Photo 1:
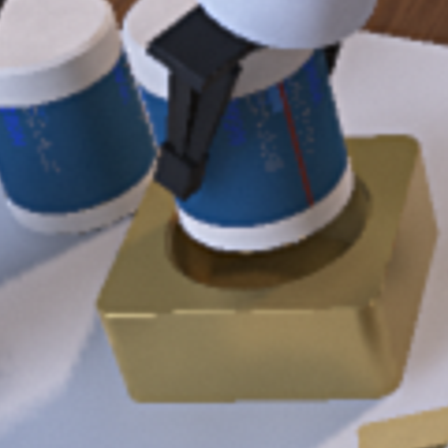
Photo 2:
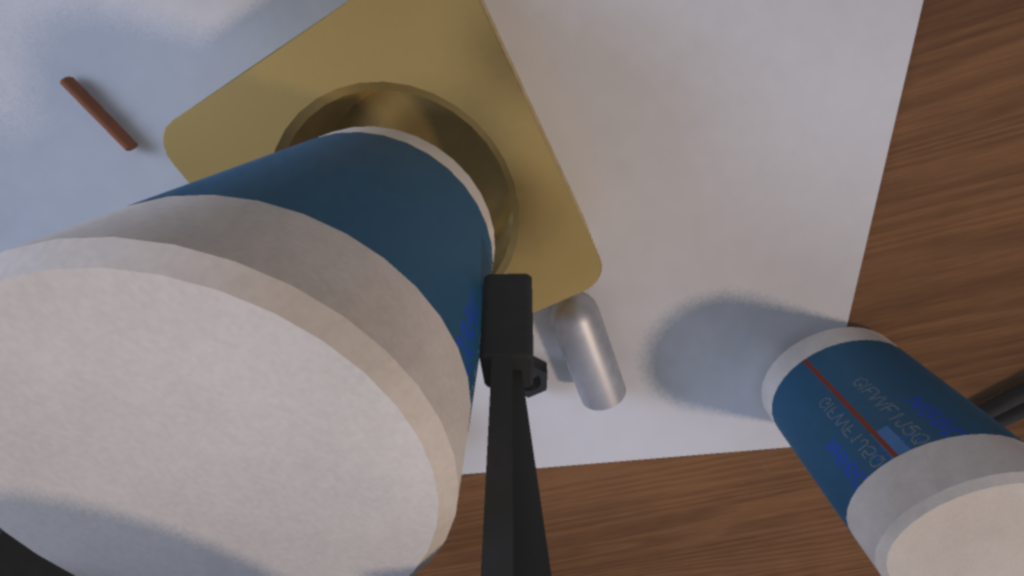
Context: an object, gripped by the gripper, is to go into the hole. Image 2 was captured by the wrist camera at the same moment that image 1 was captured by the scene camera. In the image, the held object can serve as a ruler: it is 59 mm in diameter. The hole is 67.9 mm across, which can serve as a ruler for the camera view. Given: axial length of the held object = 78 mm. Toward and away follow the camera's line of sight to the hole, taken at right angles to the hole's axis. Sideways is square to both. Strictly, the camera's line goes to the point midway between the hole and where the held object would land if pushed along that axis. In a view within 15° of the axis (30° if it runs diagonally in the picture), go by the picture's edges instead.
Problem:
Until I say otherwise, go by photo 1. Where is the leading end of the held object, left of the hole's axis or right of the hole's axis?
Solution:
right
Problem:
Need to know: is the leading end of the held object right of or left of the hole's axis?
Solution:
right
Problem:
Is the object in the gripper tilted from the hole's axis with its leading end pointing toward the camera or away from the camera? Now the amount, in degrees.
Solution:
0 degrees
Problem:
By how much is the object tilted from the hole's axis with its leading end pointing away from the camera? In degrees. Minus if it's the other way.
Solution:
0
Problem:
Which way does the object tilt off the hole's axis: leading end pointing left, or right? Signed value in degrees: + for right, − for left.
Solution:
0
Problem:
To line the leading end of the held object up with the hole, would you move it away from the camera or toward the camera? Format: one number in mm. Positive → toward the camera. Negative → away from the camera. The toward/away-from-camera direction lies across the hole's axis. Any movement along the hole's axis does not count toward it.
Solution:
-2.0
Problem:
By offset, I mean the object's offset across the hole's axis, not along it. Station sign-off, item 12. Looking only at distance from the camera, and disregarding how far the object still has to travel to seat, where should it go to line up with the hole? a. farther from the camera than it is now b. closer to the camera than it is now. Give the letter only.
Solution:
a
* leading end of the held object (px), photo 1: (268, 198)
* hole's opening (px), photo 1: (268, 220)
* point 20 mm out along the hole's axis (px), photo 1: (255, 175)
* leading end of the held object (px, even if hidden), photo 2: (386, 240)
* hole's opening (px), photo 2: (395, 218)
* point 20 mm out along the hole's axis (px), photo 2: (374, 243)
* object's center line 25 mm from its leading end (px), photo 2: (355, 281)
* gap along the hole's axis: 10.7 mm
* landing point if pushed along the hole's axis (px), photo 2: (396, 227)
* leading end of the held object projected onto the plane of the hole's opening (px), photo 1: (274, 222)
